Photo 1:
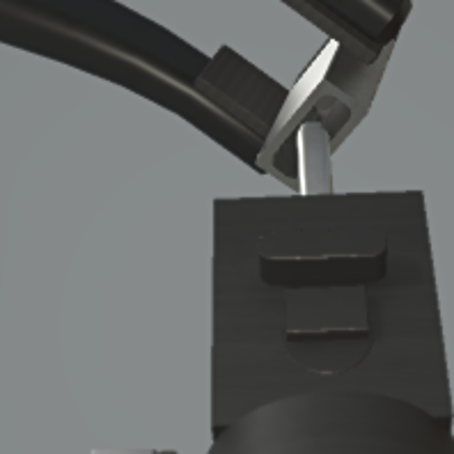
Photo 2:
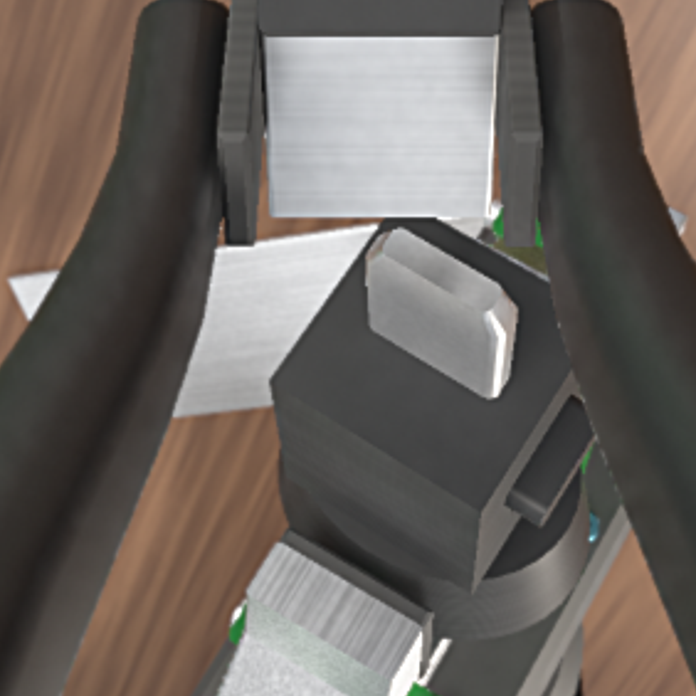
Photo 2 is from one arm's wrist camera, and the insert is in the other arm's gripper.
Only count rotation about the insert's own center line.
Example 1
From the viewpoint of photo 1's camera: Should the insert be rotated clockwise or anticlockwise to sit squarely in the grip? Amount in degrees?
clockwise, 2 deg

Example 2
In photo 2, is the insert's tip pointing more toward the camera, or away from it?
toward

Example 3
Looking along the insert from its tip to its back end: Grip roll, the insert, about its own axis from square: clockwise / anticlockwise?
clockwise

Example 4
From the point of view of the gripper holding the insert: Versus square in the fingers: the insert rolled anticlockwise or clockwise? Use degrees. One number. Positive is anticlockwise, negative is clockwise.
+2

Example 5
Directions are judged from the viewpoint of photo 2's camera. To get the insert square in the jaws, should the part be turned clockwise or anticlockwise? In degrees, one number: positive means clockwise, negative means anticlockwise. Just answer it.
-2

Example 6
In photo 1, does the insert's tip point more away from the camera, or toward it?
away
